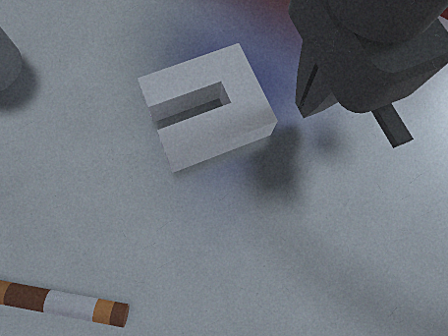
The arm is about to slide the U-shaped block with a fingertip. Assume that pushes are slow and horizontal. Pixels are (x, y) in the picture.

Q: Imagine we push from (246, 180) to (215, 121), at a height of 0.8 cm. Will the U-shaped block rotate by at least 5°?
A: No.
